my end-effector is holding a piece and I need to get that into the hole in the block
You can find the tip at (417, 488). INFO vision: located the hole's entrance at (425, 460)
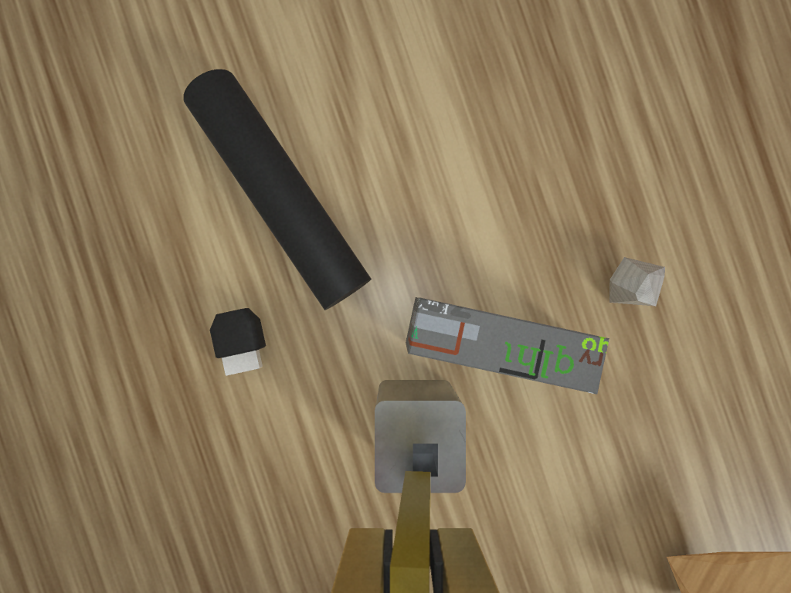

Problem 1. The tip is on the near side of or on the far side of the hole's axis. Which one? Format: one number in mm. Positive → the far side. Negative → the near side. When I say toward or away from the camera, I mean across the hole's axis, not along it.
5.4
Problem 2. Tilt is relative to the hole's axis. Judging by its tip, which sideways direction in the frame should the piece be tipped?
Left
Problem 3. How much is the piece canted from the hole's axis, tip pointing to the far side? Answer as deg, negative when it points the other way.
1
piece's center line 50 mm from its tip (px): (410, 582)
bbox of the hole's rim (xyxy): [412, 443, 438, 476]
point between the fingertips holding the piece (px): (411, 545)
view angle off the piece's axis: 23°
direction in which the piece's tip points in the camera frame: [0.08, 0.01, 1.00]
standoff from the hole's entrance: 9.7 mm
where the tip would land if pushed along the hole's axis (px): (416, 476)
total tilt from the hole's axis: 5°
